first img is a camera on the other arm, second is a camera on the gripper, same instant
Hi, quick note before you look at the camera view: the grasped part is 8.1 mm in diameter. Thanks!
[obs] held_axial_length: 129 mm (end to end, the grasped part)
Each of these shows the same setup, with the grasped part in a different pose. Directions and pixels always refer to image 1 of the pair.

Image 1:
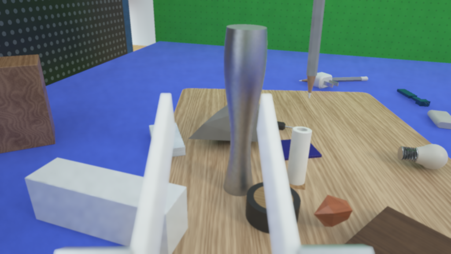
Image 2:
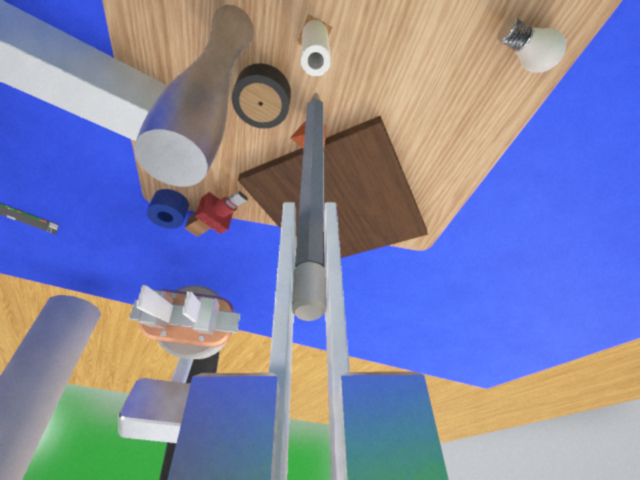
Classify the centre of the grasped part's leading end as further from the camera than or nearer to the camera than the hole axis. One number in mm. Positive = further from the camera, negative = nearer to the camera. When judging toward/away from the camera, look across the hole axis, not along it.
-4.4
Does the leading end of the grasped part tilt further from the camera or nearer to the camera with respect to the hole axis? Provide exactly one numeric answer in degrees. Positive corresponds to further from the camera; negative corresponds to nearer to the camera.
0
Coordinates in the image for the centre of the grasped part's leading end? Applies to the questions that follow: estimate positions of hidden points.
[309, 98]

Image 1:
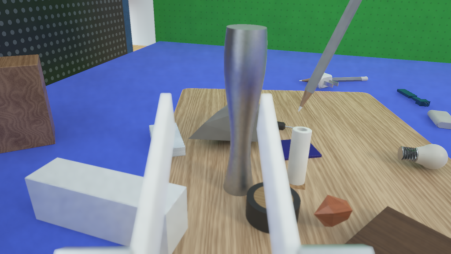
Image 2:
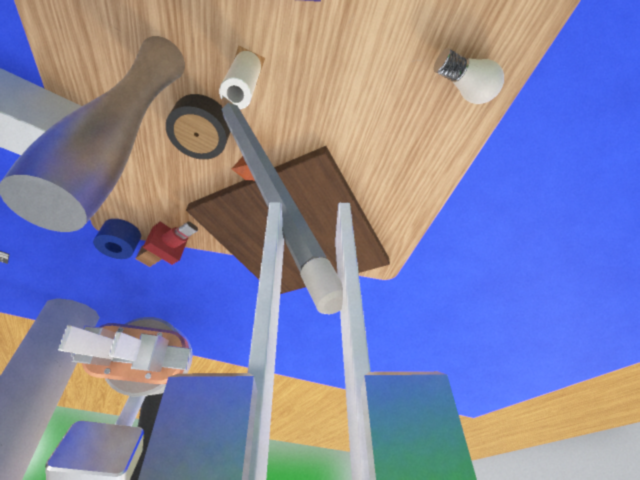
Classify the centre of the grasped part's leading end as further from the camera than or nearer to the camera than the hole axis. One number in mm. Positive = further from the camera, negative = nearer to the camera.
+2.4
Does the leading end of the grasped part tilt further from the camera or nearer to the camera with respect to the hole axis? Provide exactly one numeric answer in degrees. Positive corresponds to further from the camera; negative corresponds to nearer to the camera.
-9
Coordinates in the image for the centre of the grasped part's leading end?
[298, 111]

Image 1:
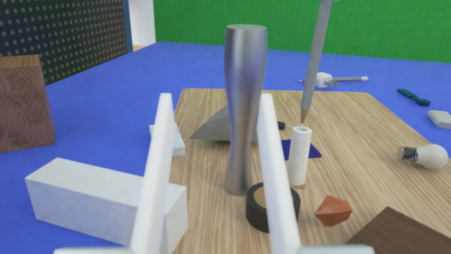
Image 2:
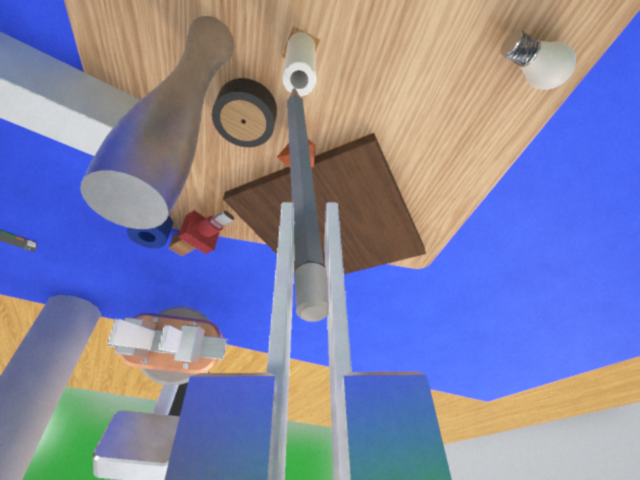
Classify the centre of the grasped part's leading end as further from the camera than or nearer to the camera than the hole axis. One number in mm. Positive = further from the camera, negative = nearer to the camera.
-3.8
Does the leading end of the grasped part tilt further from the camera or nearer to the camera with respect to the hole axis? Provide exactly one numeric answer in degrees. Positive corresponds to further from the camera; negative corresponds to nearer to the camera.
-2
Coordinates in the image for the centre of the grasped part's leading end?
[301, 128]
